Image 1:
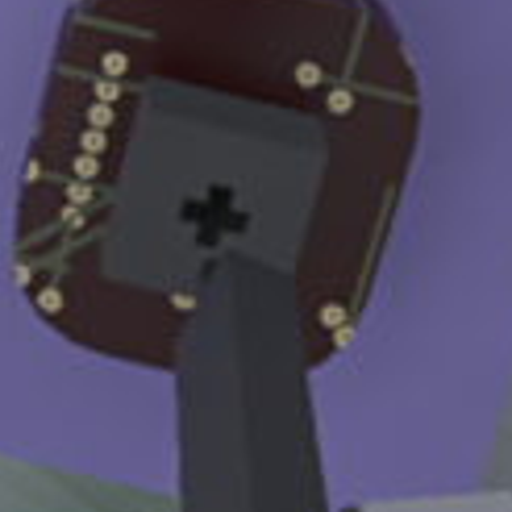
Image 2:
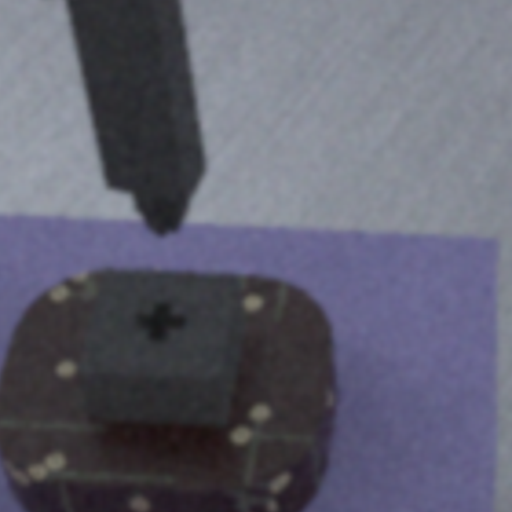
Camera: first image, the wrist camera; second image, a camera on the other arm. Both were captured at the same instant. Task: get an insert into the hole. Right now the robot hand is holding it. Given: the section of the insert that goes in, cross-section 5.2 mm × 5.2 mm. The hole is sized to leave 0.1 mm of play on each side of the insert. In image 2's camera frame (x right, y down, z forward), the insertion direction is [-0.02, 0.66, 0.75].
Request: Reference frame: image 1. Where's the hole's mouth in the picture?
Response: [214, 216]
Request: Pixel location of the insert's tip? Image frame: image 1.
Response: [228, 268]
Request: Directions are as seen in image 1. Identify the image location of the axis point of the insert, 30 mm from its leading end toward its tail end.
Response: [250, 489]
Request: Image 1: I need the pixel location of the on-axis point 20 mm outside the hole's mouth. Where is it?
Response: [224, 336]
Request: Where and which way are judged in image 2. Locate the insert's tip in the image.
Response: [166, 228]
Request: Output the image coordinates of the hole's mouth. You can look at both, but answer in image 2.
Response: [159, 321]
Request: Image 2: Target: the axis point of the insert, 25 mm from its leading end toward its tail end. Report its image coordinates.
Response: [130, 33]
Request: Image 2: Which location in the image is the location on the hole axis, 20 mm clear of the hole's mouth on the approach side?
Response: [132, 186]
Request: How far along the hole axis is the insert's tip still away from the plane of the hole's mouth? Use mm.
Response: 14 mm
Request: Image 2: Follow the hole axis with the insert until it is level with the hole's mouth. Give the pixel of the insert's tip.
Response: [183, 322]
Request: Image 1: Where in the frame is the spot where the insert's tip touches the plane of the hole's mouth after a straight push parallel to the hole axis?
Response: [220, 188]
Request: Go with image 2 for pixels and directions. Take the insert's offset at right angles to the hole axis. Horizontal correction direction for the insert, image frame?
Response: left
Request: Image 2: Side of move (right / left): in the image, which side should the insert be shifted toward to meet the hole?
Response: Left
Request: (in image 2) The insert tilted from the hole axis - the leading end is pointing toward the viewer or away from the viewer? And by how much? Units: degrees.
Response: 0 deg
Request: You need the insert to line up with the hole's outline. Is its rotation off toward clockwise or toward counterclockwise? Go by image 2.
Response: It's off toward clockwise.
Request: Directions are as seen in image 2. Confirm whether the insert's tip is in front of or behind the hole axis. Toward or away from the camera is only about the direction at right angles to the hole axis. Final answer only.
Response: in front
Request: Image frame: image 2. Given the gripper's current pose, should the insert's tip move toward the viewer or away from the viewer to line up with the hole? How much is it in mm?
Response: away, 1 mm
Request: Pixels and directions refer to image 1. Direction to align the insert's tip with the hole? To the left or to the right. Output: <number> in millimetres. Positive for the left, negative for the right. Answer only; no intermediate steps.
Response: 1
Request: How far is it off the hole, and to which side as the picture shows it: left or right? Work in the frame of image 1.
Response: 1 mm to the right
